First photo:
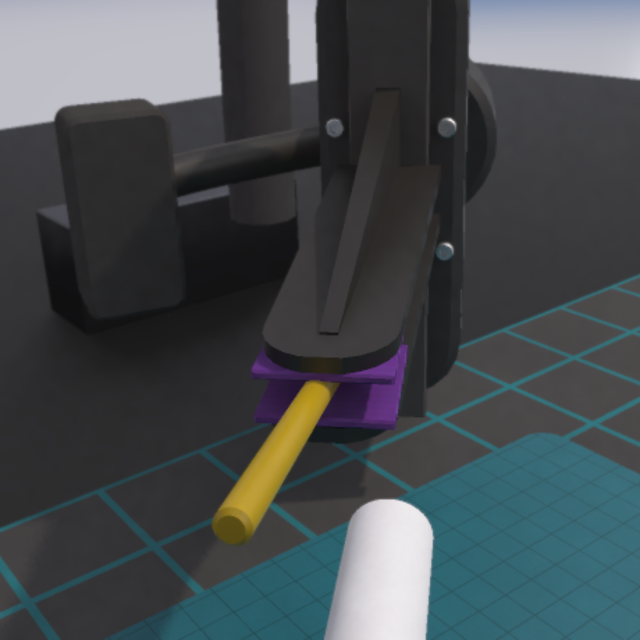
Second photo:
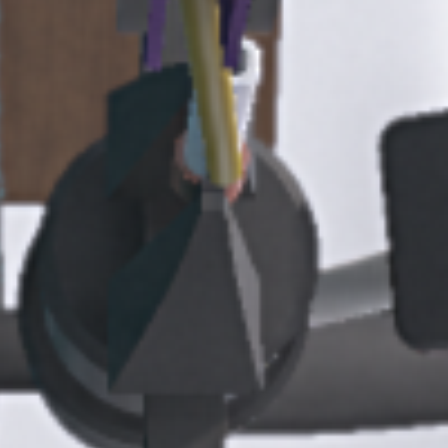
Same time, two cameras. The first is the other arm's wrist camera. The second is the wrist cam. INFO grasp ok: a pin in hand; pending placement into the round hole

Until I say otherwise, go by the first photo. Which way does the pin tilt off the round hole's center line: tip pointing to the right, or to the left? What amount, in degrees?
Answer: 5° left

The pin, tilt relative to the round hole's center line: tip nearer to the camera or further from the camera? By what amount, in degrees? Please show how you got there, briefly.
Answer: Tip at (230, 529)
30 mm back along its center line: (295, 427)
If it were straight, that would be at (284, 396)
The difference has a component of 24.9 px further from the camera
At about 6.27 px/mm, that's 24.9 / 6.27 = 4.0 mm
Its rear end leans asin(4.0 / 30) = 8° that way, so its tip points nearer to the camera
So: 8° nearer

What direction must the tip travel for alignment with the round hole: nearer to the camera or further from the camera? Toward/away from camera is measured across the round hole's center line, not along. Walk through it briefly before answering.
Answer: The first photo: tip at (230, 529), round hole at (390, 532)
The second photo: tip at (225, 172), round hole at (229, 59)
Let g be the gap along the axis, d the offset away from the first photo's camera, and s the offset to the right in the first photo
s ≈ -16.2 mm
In the first photo it looks -2.6 mm out along the axis: 0.6 g - 0.79 d - 0.11 s = -2.6
In the second photo it looks 2.3 mm across the axis (right is positive): -0.89 d - 0.46 s = 2.3
Solving: g = 0.3 mm, d = 5.8 mm
So: nearer

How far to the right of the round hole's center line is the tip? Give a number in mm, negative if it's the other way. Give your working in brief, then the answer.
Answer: Tip at (230, 529), round hole at (390, 532)
Gap along the axis ≈ 0.4 mm
Pushed straight in, it lands at (229, 532)
Its miss has a component of 155.0 px to the left
Scale that way ≈ 9.55 px/mm
Offset = 155.0 / 9.55 = 16.2 mm
So: -16.2

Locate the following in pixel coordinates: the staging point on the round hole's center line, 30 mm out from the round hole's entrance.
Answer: (410, 394)

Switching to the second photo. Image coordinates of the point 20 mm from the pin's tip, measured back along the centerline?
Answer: (214, 98)

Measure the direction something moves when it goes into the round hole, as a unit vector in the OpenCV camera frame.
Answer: [0.00, 0.52, 0.86]

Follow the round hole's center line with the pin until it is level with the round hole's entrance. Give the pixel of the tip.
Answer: (225, 173)
